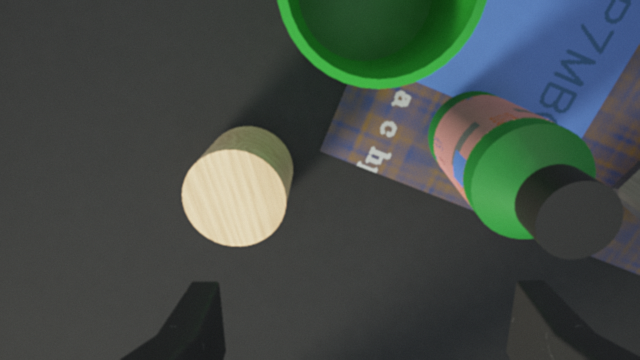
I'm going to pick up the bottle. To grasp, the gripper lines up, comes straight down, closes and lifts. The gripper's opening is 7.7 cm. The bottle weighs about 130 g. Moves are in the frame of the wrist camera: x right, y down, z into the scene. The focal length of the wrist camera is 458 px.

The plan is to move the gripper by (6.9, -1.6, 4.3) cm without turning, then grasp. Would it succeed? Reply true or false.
true

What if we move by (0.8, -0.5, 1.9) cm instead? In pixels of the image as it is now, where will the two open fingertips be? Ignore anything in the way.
(260, 283) and (509, 283)

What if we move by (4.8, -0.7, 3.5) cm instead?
(383, 266) and (608, 266)
